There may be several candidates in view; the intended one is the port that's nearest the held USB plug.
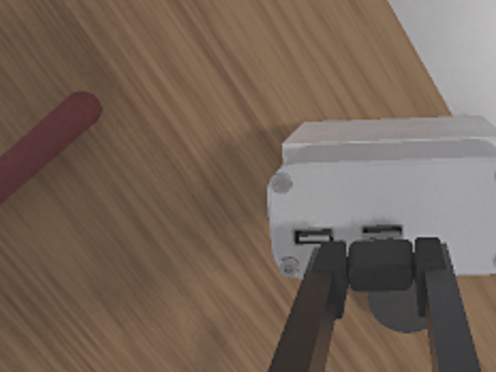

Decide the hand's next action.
It's lined up and straight, so slide it straight in.
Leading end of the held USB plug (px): (381, 239)
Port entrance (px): (382, 234)
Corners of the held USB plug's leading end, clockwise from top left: (362, 232), (401, 231), (401, 245), (362, 246)
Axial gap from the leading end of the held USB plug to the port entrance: 4 mm
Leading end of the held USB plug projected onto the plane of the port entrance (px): (382, 234)
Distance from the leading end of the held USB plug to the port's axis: 0 mm
